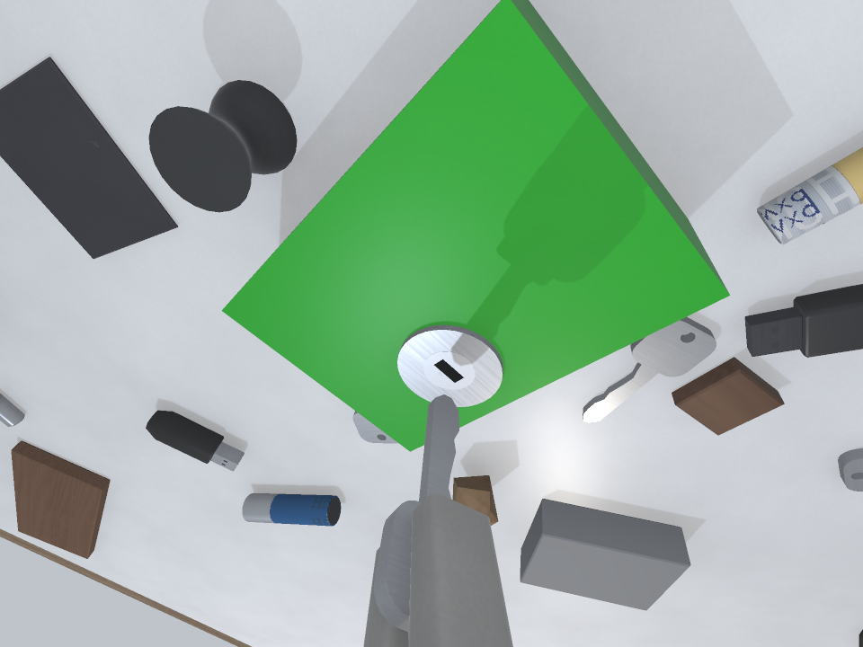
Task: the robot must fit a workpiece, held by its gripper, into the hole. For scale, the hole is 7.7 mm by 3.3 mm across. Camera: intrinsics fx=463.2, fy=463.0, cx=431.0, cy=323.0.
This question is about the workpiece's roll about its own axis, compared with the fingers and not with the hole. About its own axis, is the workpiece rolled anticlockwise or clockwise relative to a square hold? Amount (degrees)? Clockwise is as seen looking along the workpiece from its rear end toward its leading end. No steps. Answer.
0 degrees
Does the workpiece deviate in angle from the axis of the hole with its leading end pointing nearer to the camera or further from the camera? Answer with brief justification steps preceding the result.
If it were straight, the workpiece would be seen about 49° from end-on
It's seen about 41° from end-on
Its rear end leans 49 - 41 = 8° nearer to the camera, so its leading end points further from the camera
Answer: further
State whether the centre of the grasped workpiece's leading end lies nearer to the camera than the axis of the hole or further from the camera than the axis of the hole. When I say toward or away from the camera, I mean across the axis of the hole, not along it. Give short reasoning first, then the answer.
Leading end at x=444, y=399, hole at x=449, y=371
Gap along the axis ≈ 8.1 mm
Pushed straight in, it lands at x=450, y=376
Its miss has a component of 4.6 px further from the camera
Scale that way ≈ 2.81 px/mm
Offset = 4.6 / 2.81 = 1.6 mm
Answer: further
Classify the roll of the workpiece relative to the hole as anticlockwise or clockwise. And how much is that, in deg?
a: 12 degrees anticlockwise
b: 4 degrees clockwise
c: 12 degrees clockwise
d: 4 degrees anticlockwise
a
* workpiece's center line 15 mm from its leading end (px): x=442, y=446
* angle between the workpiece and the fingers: 5 degrees
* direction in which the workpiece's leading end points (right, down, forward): [0.06, -0.52, 0.85]
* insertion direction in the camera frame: [0.18, -0.61, 0.77]
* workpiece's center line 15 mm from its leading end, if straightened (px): x=433, y=451
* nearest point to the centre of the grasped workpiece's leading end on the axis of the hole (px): x=443, y=394
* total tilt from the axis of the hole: 10 degrees
